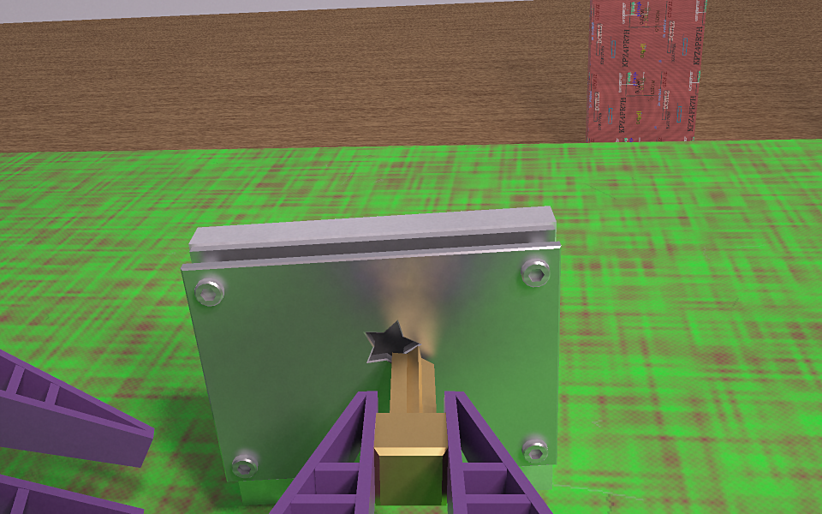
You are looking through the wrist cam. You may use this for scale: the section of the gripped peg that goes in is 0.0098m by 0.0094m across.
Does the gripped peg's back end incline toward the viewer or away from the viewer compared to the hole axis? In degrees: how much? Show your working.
If it were straight, the gripped peg would be seen about 34° from end-on
It's seen about 32° from end-on
Its back end leans 34 - 32 = 2° toward the viewer, so its tip points away from the viewer
Answer: 2 deg toward
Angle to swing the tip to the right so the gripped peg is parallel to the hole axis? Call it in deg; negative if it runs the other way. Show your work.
Tip at (411, 364)
30 mm back along its center line: (411, 449)
If it were straight, that would be at (411, 453)
The difference has a component of 0.4 px to the left
At about 5.26 px/mm, that's 0.4 / 5.26 = 0.1 mm
Its back end leans asin(0.1 / 30) = 0° that way
Answer: 0
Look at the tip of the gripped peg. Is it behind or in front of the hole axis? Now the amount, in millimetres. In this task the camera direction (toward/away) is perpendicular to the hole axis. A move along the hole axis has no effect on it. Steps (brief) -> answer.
Tip at (411, 364), hole at (390, 346)
Gap along the axis ≈ 1.5 mm
Pushed straight in, it lands at (410, 360)
Its miss has a component of 14.0 px away from the viewer
Scale that way ≈ 3.75 px/mm
Offset = 14.0 / 3.75 = 3.7 mm
Answer: 3.7 mm behind
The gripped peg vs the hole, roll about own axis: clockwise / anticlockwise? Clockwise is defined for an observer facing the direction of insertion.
clockwise
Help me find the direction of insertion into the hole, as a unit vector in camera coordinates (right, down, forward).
[0.00, -0.45, 0.89]
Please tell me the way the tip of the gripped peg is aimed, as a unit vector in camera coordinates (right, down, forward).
[0.00, -0.42, 0.91]
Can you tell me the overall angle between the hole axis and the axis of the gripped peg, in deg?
2
